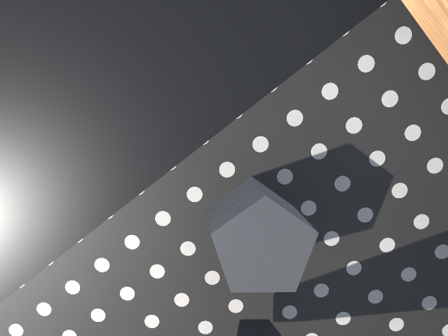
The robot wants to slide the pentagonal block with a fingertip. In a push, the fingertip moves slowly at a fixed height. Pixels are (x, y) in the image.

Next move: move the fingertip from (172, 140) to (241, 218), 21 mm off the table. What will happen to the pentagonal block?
It slides along with almost no turn.
